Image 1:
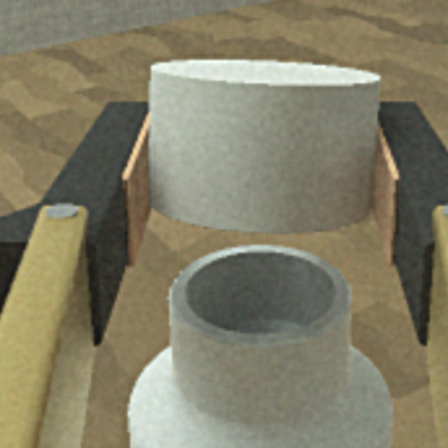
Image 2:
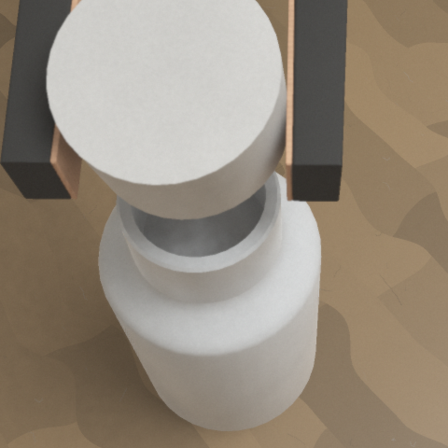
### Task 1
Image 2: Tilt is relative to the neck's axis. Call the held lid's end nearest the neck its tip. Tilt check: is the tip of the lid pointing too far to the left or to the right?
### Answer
right
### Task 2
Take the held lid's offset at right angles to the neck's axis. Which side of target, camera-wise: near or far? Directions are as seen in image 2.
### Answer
Far.
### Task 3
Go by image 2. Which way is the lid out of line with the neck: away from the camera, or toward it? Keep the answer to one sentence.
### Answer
It is out of line away from the camera.
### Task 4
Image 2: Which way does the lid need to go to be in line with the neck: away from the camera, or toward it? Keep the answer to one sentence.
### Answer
It needs to go toward the camera.
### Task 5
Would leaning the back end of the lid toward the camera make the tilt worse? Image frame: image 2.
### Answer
Yes
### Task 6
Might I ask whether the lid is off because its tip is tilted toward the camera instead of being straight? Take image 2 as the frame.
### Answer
No
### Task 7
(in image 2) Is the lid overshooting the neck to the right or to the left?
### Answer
right
